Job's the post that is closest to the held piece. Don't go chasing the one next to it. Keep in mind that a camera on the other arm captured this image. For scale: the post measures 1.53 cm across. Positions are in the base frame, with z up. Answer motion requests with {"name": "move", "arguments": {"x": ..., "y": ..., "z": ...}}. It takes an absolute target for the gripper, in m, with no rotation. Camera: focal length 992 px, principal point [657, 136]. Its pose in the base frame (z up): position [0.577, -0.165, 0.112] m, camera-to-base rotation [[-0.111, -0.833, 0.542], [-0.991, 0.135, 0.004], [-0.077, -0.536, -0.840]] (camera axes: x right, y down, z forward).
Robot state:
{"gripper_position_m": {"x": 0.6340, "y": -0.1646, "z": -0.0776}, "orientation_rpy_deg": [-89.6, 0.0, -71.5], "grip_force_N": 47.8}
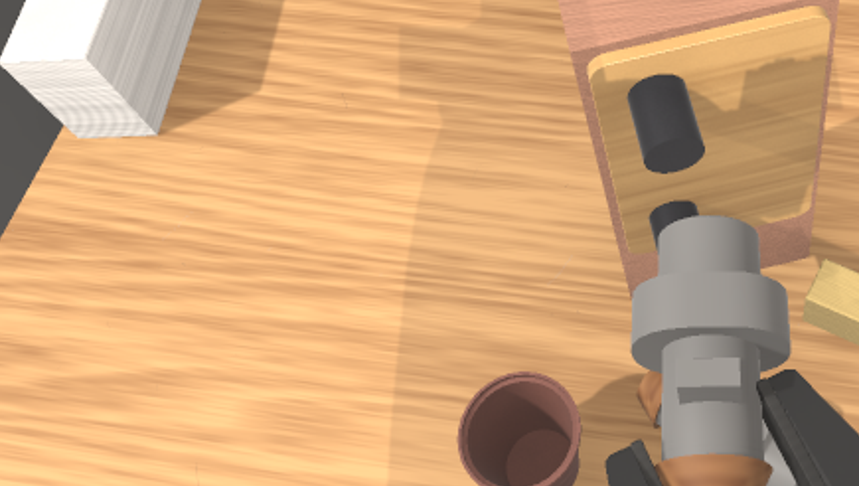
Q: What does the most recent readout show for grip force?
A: 47.8 N
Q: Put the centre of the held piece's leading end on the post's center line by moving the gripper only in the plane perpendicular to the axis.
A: {"name": "move", "arguments": {"x": 0.6339, "y": -0.1636, "z": -0.0923}}
